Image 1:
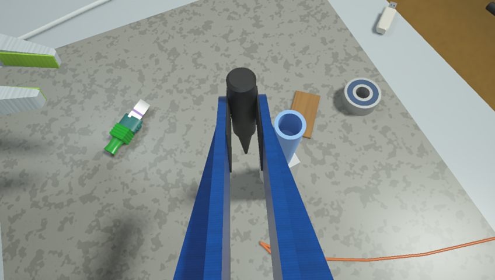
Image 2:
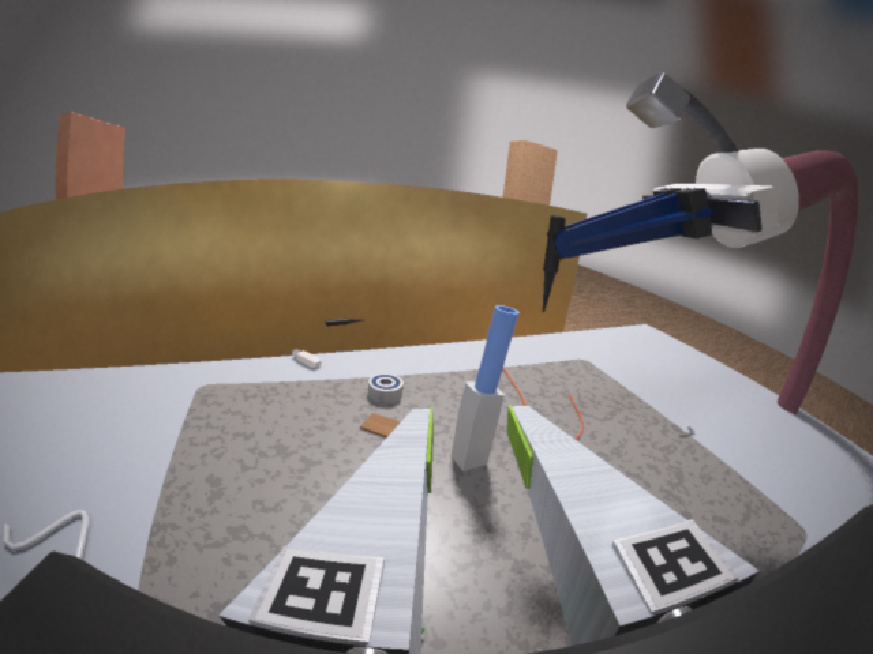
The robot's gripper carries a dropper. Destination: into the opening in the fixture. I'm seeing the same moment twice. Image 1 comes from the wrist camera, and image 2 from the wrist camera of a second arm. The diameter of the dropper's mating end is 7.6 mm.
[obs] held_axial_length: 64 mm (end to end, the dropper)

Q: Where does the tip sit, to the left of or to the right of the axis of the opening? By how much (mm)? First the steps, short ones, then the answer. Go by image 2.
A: Tip at (543, 312), opening at (507, 309)
Gap along the axis ≈ 9.0 mm
Pushed straight in, it lands at (539, 325)
Its miss has a component of 35.4 px to the right
Scale that way ≈ 1.44 px/mm
Offset = 35.4 / 1.44 = 24.6 mm
Final answer: right, 24.6 mm

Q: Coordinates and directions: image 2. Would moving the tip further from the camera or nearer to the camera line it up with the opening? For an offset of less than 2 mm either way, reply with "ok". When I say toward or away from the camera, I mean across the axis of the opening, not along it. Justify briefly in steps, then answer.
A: Image 2: tip at (543, 312), opening at (507, 309)
Image 1: tip at (246, 152), opening at (290, 124)
Let g be the gap along the axis, d the offset away from image 2's camera, and s the offset to the right in image 2
s ≈ 24.6 mm
In image 2 it looks 4.3 mm out along the axis: 0.97 g + 0.23 d - 0.01 s = 4.3
In image 1 it looks -16.6 mm across the axis (right is positive): 1.0 d + 0.07 s = -16.6
Solving: g = 9.0 mm, d = -18.3 mm
Final answer: further

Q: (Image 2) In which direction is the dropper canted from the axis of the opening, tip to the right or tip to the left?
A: right

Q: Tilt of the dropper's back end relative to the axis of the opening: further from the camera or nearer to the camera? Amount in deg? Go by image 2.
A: nearer, 2°
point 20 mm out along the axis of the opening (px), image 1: (295, 109)
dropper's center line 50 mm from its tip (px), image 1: (242, 100)
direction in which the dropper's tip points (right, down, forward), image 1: [0.02, 0.43, 0.90]
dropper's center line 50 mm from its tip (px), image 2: (555, 237)
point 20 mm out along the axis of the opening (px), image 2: (514, 282)
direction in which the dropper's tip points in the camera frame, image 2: [-0.09, 0.94, 0.33]
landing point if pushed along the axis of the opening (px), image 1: (246, 157)

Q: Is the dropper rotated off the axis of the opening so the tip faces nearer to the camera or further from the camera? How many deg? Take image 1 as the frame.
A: nearer, 6°

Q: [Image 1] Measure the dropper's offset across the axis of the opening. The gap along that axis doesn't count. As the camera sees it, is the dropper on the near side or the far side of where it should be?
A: the near side
